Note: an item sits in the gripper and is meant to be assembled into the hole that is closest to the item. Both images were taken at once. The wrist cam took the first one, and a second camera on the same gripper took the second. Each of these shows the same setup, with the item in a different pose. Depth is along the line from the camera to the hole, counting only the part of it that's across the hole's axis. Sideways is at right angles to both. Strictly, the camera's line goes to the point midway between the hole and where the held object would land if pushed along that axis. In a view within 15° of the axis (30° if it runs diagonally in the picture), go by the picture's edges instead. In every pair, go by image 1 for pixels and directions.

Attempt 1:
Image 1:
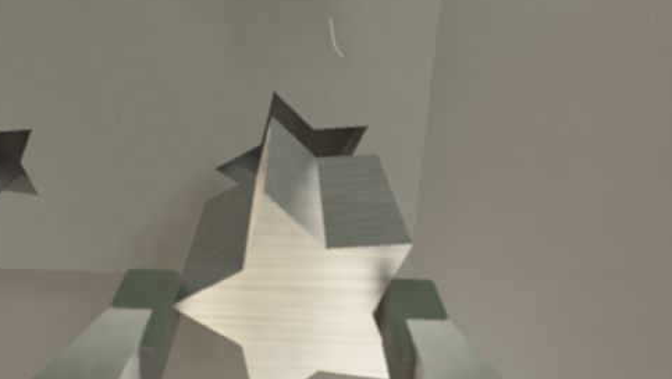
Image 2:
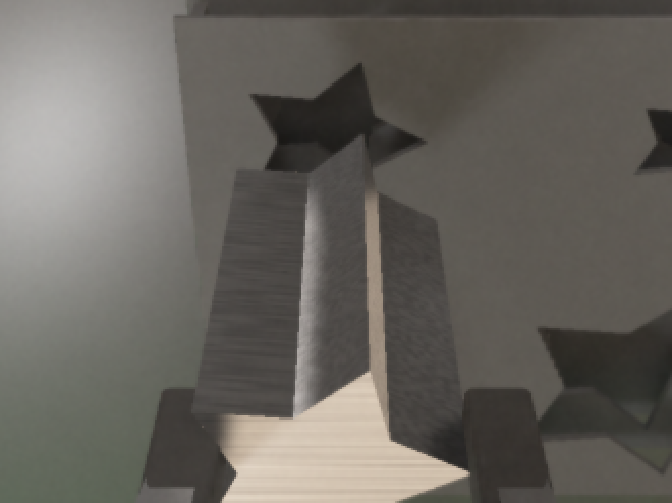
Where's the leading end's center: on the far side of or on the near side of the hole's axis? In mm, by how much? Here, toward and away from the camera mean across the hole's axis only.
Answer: 0.0 mm

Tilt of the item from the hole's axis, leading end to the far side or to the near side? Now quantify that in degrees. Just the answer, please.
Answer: 0.0°

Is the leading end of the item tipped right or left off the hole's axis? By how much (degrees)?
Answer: 0.0°

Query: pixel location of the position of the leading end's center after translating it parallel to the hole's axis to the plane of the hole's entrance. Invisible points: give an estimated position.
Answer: (297, 171)

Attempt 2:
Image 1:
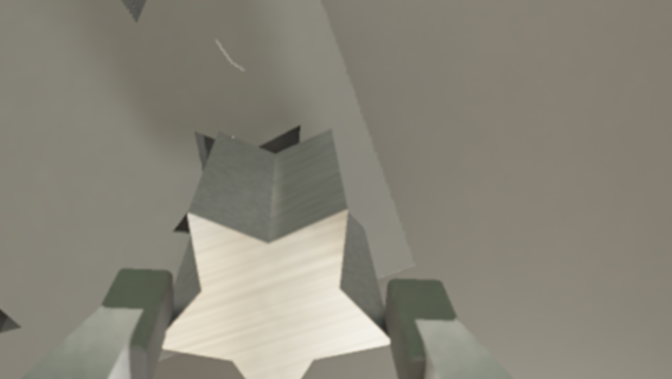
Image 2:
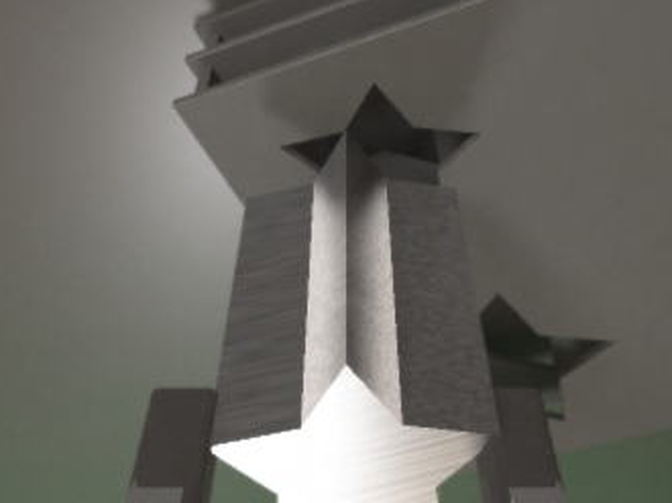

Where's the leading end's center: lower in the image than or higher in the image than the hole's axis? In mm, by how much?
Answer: 1.8 mm higher

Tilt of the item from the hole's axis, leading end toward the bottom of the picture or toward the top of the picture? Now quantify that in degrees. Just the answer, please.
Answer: 7.8° up

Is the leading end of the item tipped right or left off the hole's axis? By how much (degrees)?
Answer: 0.8° right

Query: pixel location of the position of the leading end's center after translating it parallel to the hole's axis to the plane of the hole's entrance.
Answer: (277, 193)

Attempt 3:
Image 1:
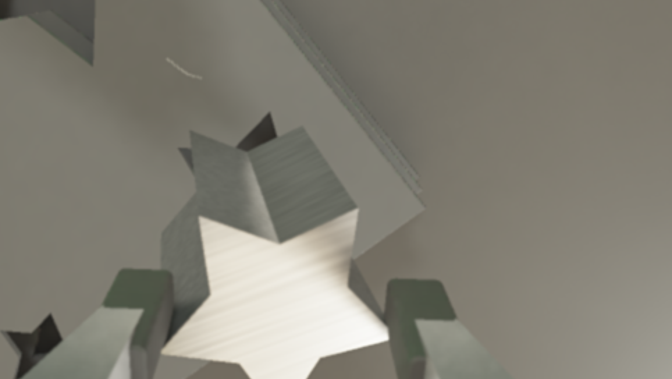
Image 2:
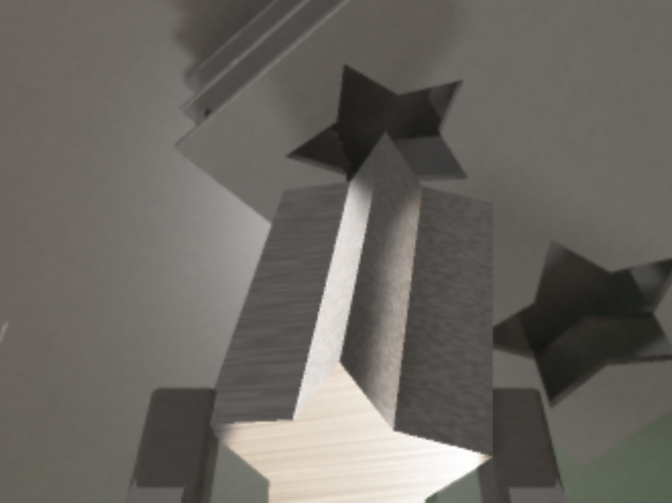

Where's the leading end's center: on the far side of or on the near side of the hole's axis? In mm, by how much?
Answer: 5.5 mm to the near side

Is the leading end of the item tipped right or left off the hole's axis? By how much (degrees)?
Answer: 13.1° left

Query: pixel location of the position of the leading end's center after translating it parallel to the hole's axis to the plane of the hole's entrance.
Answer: (259, 175)

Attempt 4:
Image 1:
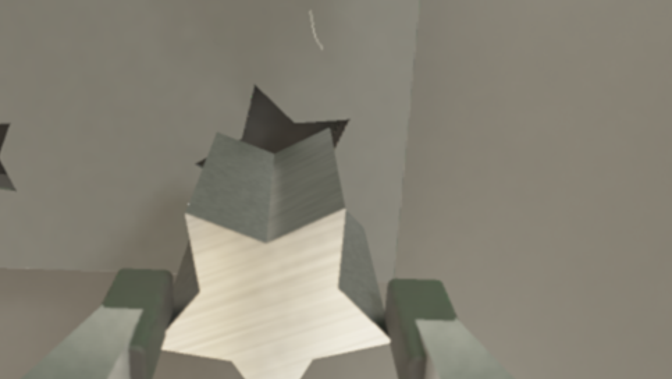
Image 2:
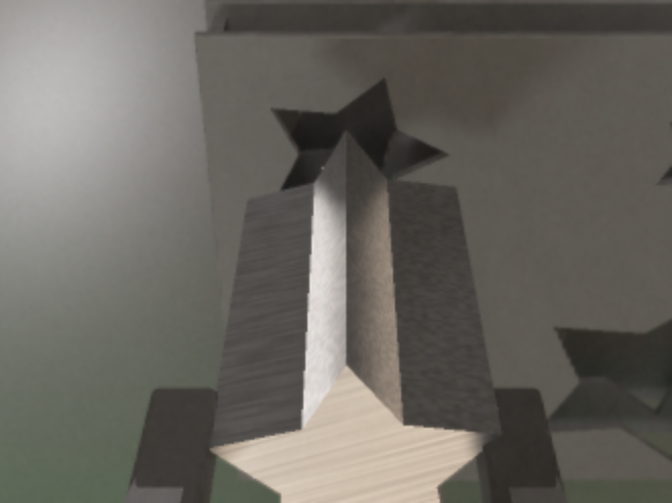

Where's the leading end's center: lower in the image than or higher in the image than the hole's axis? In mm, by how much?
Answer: 3.4 mm lower

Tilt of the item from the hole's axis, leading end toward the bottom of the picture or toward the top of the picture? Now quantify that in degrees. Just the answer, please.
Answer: 3.6° up

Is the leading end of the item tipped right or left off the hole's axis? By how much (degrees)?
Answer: 0.0°

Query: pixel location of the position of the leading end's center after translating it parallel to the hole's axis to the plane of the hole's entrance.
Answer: (278, 179)

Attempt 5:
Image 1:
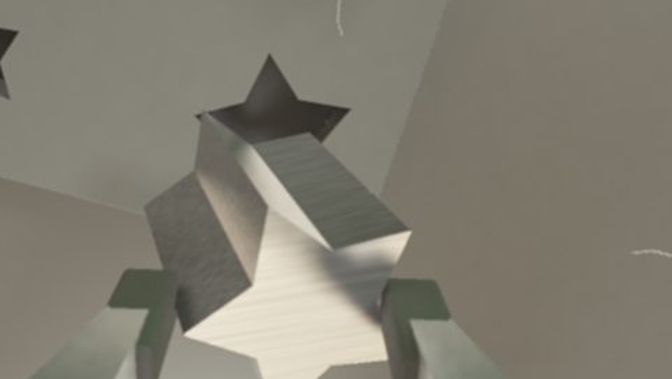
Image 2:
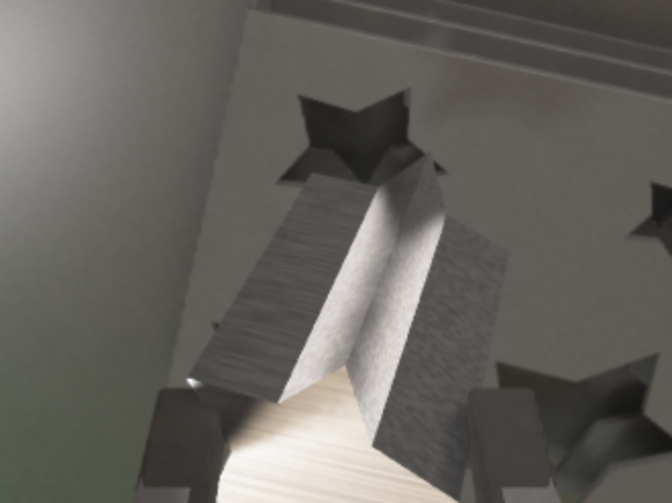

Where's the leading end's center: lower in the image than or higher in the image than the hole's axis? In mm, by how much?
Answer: 4.6 mm lower

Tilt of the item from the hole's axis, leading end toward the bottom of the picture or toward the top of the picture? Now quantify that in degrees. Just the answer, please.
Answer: 3.6° up

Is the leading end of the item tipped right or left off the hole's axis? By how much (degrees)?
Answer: 16.8° left

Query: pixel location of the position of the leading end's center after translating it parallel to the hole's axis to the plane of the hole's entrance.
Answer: (245, 153)

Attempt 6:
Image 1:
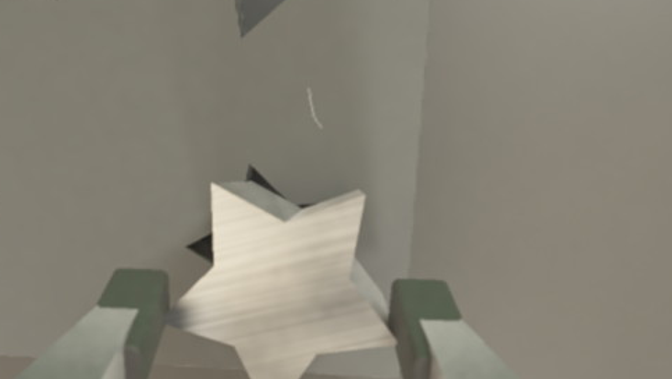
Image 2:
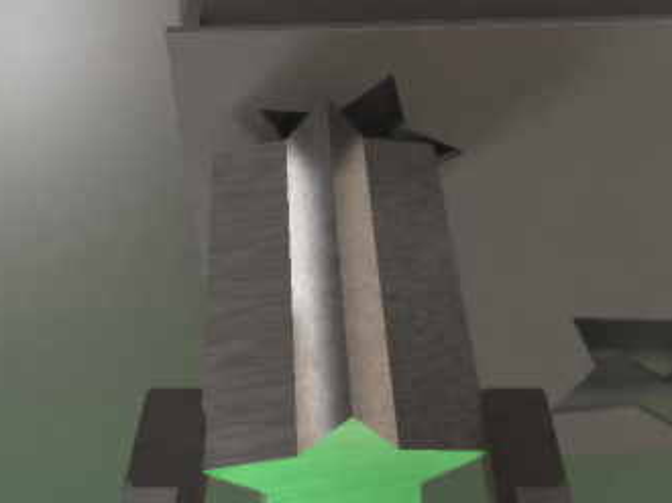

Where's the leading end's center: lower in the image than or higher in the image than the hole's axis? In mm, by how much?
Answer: 0.9 mm lower

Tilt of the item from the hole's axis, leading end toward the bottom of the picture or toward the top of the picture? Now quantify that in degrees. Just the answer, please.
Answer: 6.3° down

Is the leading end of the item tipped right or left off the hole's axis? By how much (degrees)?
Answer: 1.7° right

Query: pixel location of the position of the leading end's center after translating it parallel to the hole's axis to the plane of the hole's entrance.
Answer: (299, 255)
